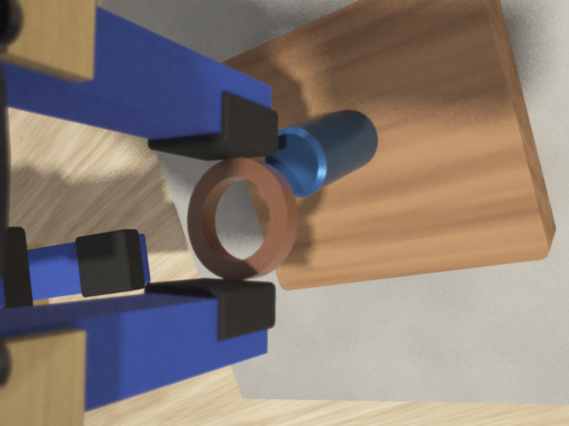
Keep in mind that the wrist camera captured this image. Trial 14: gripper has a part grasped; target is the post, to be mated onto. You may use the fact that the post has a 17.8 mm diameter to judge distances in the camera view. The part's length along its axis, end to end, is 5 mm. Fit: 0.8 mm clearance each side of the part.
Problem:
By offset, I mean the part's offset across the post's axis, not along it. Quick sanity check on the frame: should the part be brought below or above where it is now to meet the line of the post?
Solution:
Above
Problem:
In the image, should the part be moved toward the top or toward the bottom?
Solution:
Top
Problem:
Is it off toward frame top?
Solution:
No
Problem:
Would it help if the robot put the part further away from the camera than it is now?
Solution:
No
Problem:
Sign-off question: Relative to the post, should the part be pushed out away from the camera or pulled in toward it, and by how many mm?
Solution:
In toward the camera, 10.4 mm
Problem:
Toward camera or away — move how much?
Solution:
10.4 mm toward the camera.
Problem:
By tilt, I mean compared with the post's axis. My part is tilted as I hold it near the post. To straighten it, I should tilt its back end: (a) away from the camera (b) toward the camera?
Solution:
a
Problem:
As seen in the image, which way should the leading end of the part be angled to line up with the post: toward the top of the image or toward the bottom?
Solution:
top
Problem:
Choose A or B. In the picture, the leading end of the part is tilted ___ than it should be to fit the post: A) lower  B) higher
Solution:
A
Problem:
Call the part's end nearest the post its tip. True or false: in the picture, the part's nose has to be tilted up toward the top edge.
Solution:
True
